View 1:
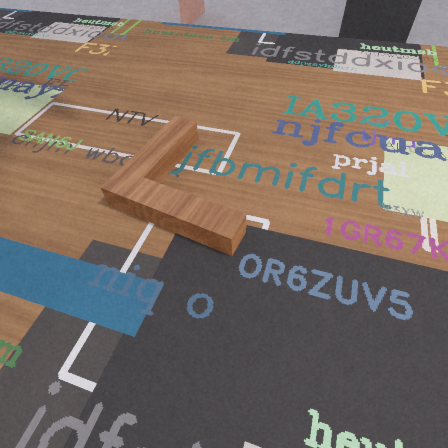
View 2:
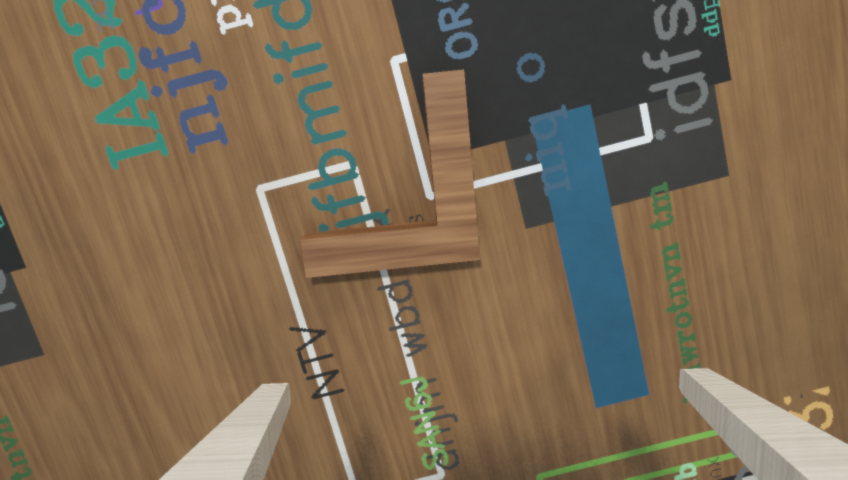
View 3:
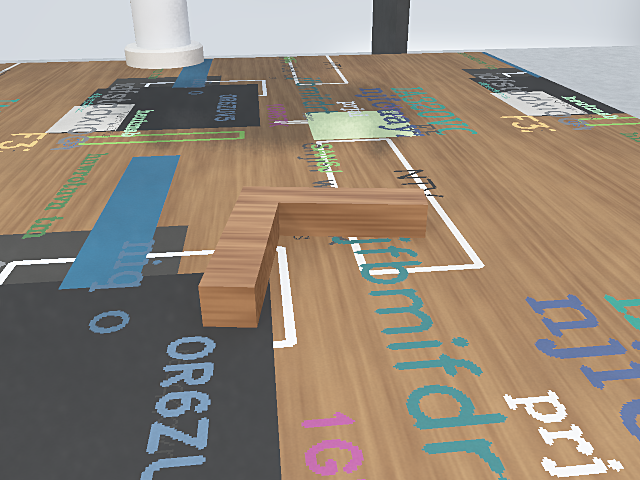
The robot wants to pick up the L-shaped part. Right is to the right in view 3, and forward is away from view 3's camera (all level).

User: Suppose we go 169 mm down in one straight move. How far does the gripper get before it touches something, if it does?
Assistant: About 151 mm
